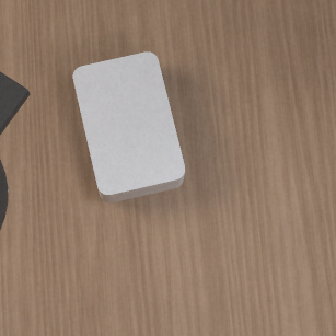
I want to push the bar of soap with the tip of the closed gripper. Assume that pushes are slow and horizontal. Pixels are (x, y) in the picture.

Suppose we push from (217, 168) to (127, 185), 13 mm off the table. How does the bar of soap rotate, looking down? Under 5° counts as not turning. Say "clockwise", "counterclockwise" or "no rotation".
clockwise

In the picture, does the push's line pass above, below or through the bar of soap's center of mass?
Below it

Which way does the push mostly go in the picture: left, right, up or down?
left
